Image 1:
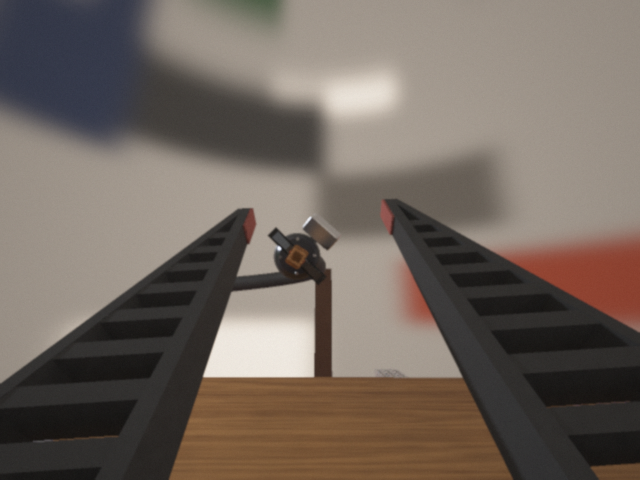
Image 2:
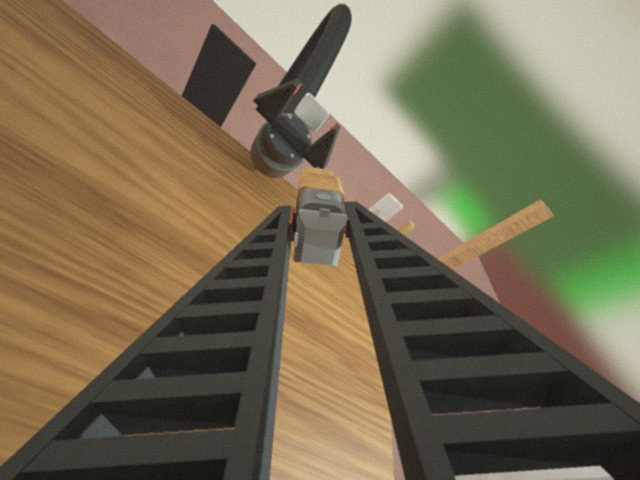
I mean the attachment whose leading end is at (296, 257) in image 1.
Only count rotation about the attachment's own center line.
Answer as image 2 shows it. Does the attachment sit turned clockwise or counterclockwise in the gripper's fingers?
clockwise

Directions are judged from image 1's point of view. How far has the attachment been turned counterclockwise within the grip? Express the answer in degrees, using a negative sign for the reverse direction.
12

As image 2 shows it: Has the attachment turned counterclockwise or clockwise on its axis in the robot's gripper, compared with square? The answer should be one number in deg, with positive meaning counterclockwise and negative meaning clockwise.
-12

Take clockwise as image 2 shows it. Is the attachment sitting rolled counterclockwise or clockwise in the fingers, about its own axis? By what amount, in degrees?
12° clockwise
